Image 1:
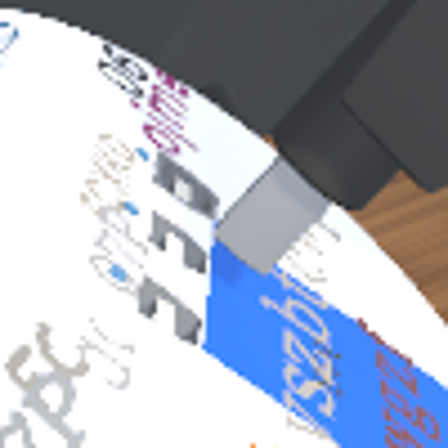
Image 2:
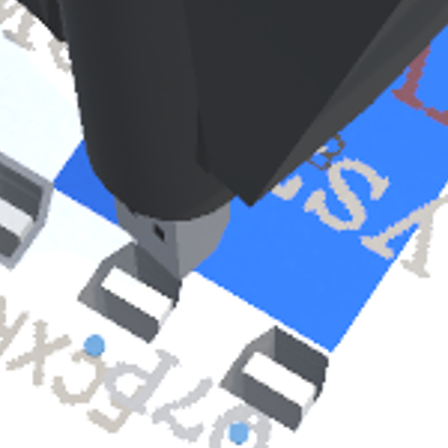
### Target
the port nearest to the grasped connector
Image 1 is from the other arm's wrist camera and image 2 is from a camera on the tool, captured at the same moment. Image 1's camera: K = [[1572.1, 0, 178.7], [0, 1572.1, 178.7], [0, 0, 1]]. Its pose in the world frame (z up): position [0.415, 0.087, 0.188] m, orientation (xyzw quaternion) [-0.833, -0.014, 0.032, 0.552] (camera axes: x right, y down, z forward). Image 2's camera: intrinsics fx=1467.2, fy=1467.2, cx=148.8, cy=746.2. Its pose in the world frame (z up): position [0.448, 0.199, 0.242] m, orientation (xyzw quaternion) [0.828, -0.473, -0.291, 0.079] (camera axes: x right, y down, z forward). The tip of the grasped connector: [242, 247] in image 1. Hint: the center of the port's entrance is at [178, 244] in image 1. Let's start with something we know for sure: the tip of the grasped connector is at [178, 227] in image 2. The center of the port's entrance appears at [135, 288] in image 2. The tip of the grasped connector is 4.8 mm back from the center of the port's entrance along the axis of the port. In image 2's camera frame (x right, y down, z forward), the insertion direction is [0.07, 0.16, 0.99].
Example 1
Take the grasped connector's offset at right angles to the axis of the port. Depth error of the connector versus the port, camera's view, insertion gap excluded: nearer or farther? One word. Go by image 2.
farther
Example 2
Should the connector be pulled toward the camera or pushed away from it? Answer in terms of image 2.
pulled
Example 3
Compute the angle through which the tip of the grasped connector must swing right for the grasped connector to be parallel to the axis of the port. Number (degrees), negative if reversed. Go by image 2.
1
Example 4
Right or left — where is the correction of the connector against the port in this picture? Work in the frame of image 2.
Left
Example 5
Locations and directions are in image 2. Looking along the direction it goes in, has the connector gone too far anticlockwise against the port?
No
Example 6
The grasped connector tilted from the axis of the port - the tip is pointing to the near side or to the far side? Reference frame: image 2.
near side
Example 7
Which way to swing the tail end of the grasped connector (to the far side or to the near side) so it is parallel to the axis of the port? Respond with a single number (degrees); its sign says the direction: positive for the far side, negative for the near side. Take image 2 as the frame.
-3
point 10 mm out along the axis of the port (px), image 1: [235, 178]
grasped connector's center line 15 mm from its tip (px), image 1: [334, 148]
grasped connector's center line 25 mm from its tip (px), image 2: [162, 40]
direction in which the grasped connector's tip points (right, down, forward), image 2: [0.07, 0.20, 0.98]
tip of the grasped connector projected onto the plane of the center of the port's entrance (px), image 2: [181, 253]
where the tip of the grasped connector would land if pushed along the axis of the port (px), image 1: [215, 277]
